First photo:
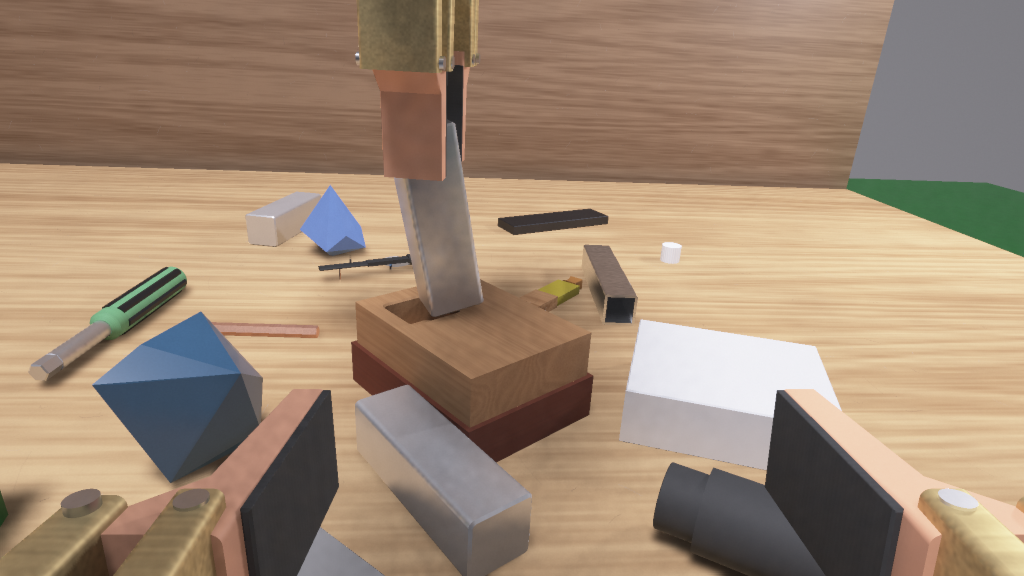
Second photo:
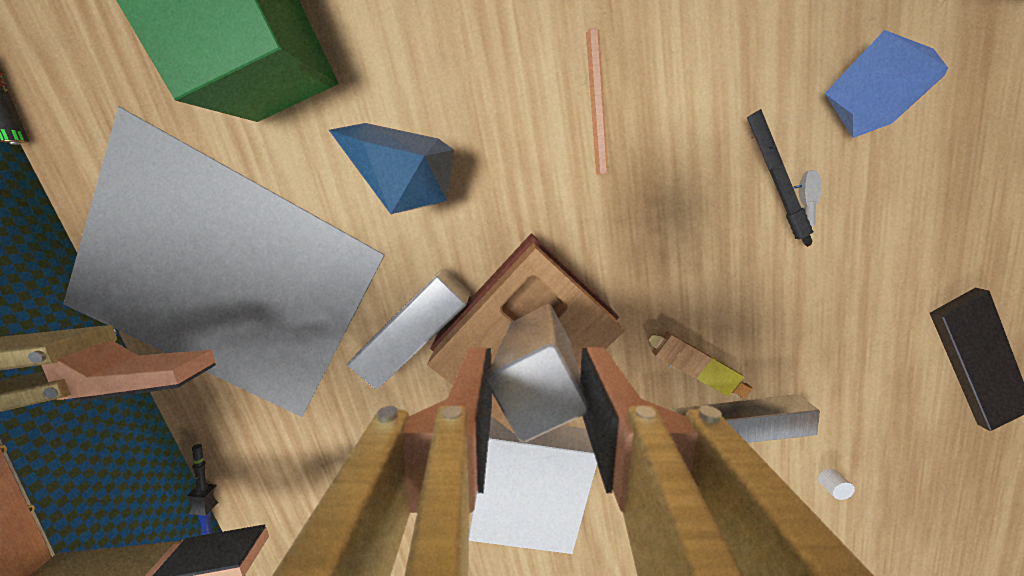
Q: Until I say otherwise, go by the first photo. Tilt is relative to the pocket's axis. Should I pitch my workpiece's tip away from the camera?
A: No.

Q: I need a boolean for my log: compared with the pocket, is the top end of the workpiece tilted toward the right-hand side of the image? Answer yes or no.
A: no

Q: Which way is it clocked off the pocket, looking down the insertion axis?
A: Clockwise

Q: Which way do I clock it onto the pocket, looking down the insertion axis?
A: Counterclockwise

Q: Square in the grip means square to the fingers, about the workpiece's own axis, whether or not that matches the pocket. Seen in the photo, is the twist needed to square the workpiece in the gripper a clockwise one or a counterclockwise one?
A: It's a clockwise twist.

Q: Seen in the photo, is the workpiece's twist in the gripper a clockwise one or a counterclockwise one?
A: It's a counterclockwise twist.

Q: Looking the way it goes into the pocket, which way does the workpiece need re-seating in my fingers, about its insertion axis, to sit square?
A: Clockwise

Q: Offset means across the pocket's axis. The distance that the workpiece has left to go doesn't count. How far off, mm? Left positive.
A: -13.6 mm
